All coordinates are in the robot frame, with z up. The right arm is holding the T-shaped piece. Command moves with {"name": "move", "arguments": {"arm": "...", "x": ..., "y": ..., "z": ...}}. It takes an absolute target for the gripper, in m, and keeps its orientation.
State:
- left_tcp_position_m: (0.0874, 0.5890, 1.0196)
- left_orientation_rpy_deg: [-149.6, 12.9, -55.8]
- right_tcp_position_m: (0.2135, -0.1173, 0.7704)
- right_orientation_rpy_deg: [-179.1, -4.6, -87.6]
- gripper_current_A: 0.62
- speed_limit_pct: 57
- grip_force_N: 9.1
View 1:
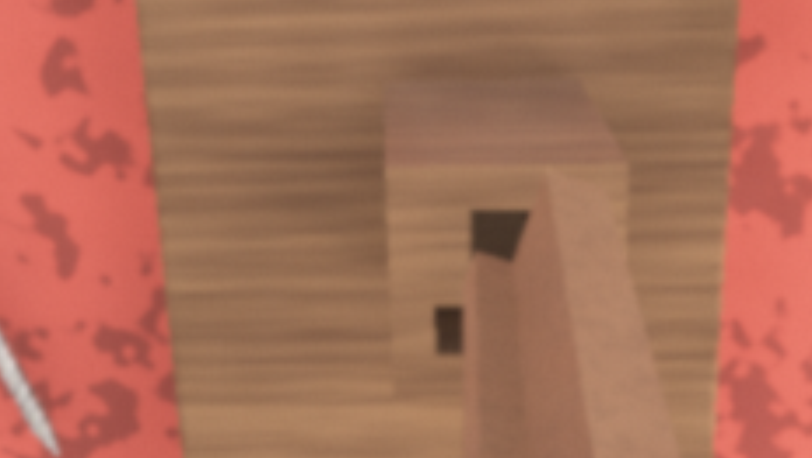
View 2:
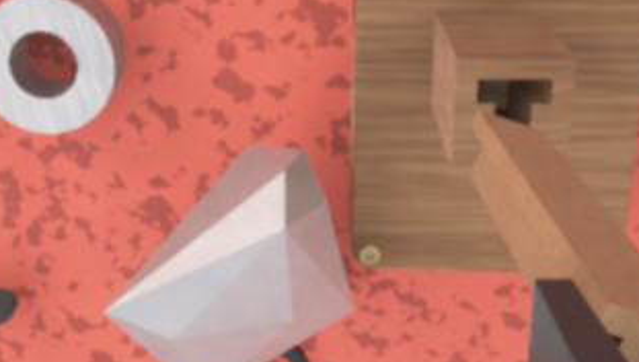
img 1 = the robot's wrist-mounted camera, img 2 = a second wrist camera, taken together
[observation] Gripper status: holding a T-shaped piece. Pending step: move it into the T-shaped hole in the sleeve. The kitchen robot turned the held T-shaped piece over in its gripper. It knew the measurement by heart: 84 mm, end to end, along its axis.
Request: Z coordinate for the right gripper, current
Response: 0.7704
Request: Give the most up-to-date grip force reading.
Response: 9.1 N
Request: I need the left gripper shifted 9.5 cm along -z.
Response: {"name": "move", "arguments": {"arm": "left", "x": 0.0874, "y": 0.5890, "z": 0.9246}}
